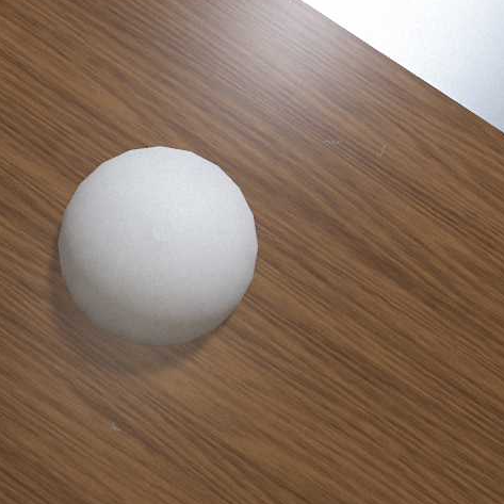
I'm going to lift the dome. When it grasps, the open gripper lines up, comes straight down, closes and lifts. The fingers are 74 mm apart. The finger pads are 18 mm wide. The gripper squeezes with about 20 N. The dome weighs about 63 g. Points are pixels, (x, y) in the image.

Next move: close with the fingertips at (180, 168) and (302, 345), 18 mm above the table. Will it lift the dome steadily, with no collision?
No.
